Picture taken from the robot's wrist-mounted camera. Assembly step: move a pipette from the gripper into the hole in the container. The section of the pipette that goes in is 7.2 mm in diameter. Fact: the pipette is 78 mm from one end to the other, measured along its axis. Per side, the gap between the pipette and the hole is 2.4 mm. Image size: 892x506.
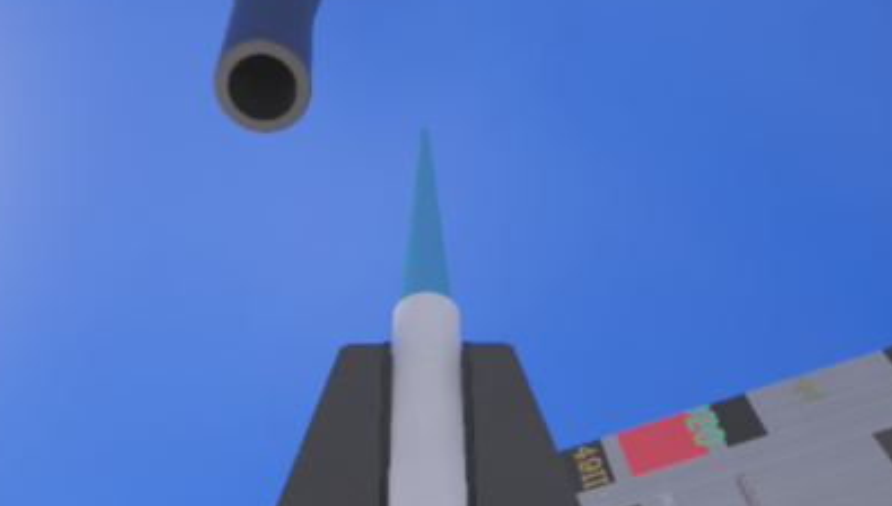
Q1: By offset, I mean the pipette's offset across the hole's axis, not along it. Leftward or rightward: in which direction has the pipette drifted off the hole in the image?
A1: Rightward

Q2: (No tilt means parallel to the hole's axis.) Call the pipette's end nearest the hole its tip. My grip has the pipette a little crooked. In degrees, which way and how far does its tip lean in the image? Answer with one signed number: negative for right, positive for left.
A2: -4°

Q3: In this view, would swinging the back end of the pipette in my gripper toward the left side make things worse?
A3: Yes

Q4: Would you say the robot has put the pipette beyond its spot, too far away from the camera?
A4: Yes

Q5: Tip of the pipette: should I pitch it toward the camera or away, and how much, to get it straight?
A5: Away, 13°
